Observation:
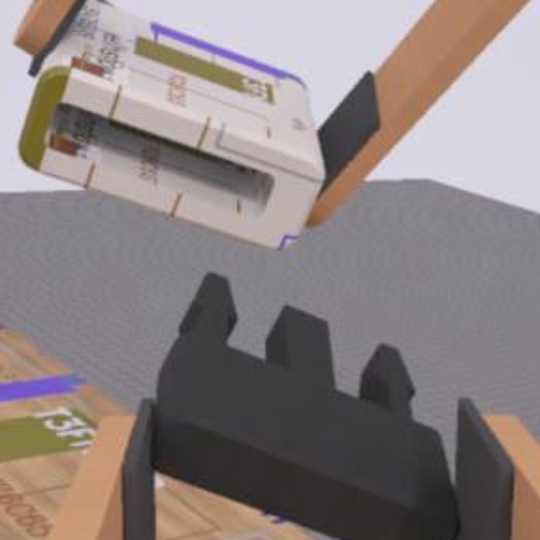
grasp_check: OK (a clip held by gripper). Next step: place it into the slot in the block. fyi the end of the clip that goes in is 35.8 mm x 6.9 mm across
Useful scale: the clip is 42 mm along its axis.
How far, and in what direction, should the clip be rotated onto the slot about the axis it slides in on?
4 degrees counterclockwise
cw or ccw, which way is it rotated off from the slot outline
cw
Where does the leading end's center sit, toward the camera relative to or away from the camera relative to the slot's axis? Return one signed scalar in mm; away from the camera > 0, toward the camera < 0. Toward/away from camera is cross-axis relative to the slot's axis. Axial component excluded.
16.7
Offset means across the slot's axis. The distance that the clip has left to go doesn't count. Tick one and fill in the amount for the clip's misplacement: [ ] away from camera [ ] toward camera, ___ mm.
Away from camera, 16.7 mm
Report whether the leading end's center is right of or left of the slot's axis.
Right
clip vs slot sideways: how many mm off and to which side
19.9 mm, right
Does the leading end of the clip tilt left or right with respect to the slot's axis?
Right
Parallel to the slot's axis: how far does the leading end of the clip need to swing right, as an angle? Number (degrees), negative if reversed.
-2
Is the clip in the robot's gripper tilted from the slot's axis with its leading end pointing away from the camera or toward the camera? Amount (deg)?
Away, 1°
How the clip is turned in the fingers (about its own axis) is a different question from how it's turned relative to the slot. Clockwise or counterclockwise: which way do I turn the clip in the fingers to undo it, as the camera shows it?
counterclockwise
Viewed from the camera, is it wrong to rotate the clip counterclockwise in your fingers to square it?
No
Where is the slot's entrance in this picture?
(161, 161)
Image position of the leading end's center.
(296, 329)
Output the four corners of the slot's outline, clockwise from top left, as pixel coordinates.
(57, 99), (278, 176), (259, 220), (42, 146)
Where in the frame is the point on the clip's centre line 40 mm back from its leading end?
(308, 487)
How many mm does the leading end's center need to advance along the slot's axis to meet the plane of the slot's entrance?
26.5 mm
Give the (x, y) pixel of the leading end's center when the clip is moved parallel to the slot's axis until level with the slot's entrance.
(286, 250)
